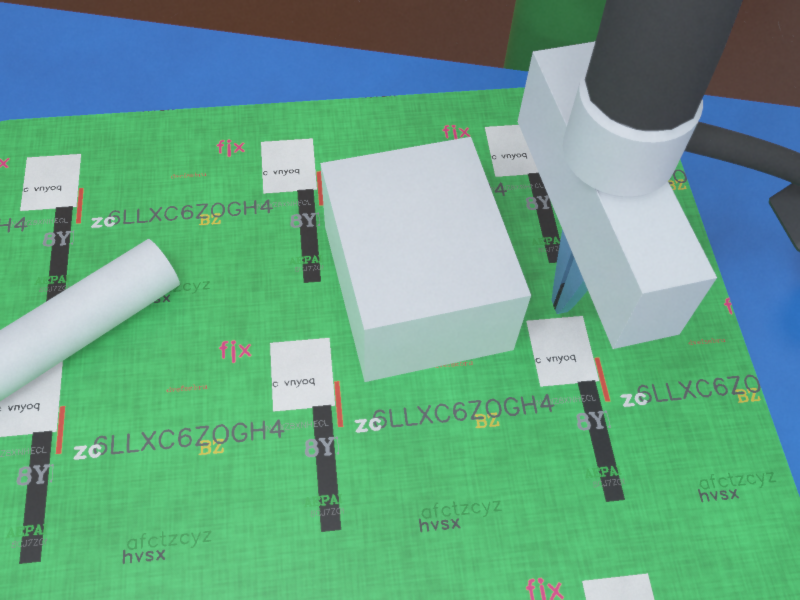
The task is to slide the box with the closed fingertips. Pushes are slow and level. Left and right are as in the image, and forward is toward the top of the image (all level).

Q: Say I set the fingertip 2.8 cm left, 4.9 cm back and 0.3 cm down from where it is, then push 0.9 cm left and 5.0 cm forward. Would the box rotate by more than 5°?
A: Yes
